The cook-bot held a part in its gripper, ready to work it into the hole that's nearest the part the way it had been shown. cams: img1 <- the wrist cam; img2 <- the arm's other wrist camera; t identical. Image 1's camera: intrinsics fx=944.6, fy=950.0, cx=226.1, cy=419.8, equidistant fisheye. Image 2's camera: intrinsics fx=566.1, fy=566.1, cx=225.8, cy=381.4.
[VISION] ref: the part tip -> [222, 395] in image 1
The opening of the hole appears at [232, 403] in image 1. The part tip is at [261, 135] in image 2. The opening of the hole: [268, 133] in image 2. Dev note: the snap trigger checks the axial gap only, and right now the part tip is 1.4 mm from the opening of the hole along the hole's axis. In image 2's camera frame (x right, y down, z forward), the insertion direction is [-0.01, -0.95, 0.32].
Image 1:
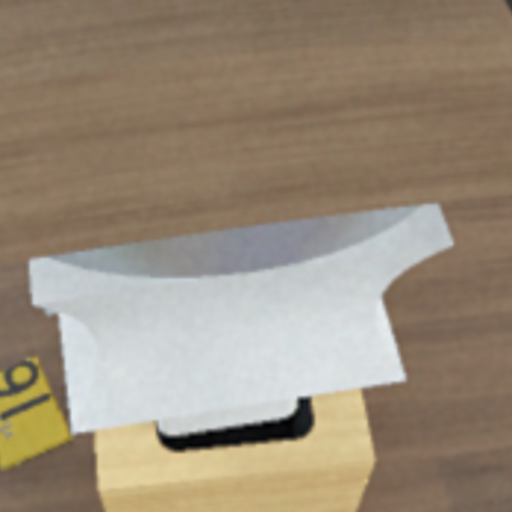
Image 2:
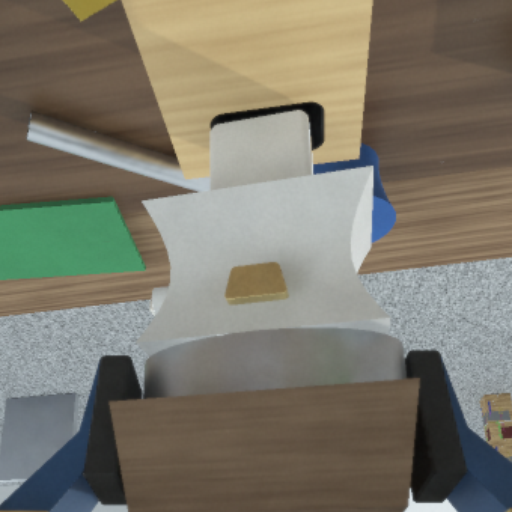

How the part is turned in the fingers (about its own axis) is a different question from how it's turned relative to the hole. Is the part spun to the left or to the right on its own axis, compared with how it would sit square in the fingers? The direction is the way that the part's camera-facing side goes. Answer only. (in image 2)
Left

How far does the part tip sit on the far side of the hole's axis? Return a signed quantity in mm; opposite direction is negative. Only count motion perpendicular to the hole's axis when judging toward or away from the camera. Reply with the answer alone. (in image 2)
-1.0

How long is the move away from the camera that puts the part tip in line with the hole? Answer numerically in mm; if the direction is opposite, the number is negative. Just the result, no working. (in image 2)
1.0

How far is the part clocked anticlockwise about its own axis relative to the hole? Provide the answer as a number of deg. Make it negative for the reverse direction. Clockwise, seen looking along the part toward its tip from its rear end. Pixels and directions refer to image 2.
3
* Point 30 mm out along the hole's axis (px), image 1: [236, 314]
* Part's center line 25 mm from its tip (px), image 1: [223, 322]
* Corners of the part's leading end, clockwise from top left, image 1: [153, 376], [279, 356], [293, 415], [163, 436]
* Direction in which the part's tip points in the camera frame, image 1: [-0.01, 0.44, 0.90]
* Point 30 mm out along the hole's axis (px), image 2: [272, 232]
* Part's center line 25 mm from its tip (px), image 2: [264, 218]
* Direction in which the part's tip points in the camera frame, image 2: [-0.01, -0.95, 0.31]
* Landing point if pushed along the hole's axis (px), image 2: [260, 130]
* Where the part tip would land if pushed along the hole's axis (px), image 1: [222, 399]
